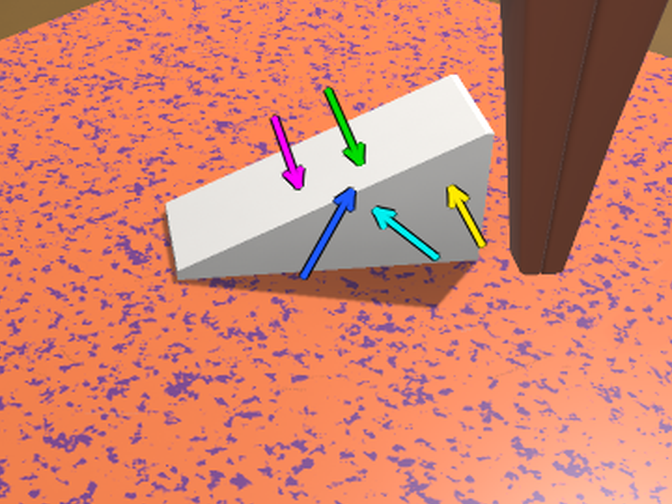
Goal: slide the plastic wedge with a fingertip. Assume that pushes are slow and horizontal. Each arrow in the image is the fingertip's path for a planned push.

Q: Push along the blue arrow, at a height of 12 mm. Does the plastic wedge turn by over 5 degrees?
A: Yes
